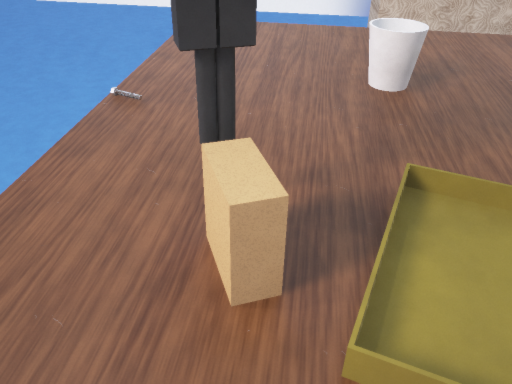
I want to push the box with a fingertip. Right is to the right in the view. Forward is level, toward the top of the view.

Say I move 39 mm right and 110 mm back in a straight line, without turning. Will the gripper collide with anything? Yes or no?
Yes
